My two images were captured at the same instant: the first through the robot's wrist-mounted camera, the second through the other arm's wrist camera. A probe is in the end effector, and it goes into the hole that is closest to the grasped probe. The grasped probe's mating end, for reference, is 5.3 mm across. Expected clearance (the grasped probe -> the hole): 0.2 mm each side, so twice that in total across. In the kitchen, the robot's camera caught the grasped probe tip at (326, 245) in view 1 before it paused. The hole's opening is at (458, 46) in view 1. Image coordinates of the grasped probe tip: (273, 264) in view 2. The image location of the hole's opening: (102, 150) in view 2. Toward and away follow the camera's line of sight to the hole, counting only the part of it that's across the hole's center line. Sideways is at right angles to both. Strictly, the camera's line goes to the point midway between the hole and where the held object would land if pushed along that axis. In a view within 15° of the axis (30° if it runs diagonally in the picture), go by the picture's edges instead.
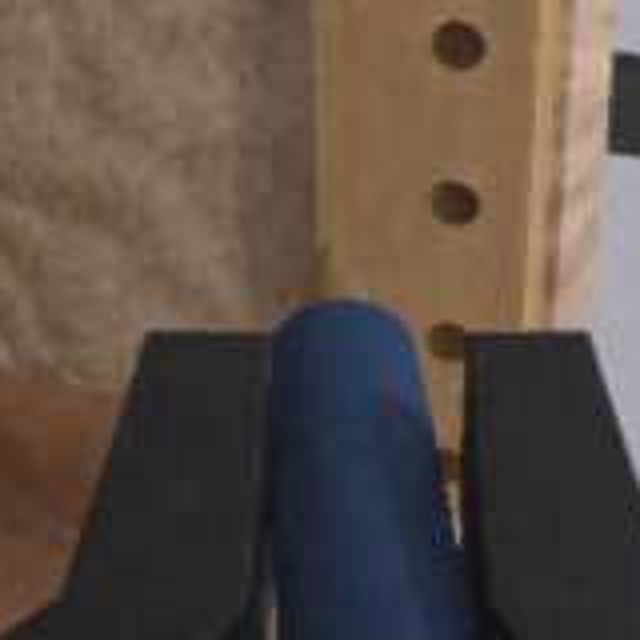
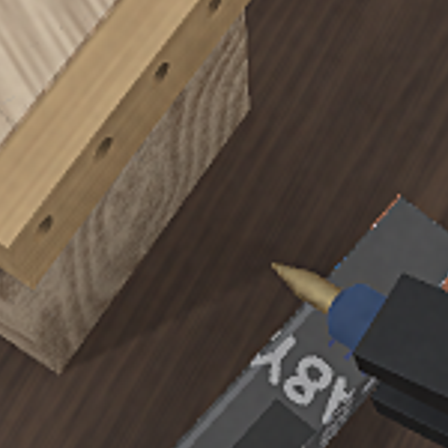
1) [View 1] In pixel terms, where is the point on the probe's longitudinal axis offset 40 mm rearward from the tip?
(365, 555)
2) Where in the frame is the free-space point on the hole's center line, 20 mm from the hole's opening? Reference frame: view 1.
(411, 145)
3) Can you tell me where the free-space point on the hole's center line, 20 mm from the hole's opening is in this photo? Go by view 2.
(189, 202)
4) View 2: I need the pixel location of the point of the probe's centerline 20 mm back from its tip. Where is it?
(357, 316)
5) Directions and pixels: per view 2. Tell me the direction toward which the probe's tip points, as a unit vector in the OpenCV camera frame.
[-0.71, -0.39, 0.58]
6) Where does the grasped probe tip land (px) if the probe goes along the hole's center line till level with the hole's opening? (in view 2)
(100, 160)
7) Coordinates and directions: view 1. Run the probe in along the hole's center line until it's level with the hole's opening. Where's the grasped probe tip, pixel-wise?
(436, 31)
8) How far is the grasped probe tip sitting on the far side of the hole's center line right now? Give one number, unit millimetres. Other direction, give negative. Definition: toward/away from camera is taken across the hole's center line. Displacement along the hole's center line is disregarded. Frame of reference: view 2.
1.8
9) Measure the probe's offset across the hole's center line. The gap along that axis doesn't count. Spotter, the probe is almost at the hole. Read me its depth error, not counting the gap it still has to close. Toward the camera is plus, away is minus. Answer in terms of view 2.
-1.8 mm
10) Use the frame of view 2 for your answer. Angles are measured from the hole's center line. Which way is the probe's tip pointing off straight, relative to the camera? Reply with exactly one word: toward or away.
away
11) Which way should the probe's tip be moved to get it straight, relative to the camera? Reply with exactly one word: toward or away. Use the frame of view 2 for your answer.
toward
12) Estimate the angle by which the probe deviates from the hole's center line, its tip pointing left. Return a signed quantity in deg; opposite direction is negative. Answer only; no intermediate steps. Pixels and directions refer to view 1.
16
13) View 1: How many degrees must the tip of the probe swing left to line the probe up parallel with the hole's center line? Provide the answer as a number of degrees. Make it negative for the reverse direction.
-16
